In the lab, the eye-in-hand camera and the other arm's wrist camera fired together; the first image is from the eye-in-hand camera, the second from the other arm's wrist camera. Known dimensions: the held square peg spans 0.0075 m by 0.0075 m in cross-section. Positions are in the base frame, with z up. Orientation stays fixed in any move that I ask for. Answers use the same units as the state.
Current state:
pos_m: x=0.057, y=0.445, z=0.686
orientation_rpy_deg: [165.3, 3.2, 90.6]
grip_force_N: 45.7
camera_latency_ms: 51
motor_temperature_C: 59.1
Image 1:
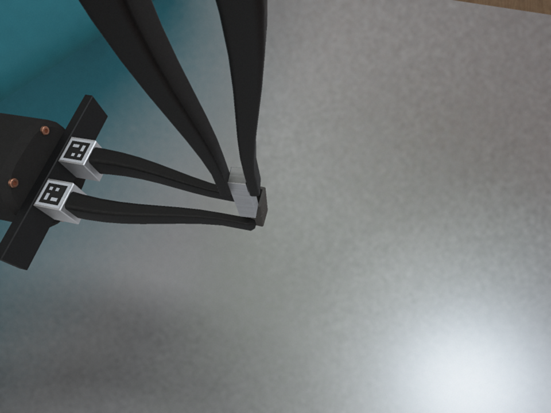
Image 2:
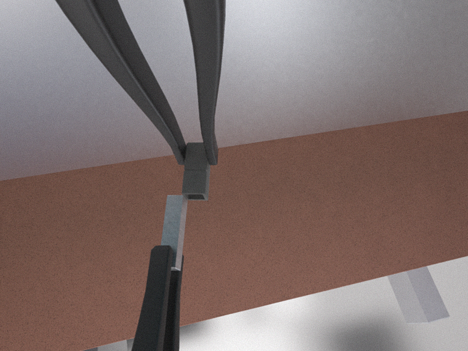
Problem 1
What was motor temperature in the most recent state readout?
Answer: 59.1 C

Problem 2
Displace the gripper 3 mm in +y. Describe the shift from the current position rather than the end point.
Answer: x=0.000, y=0.003, z=0.000
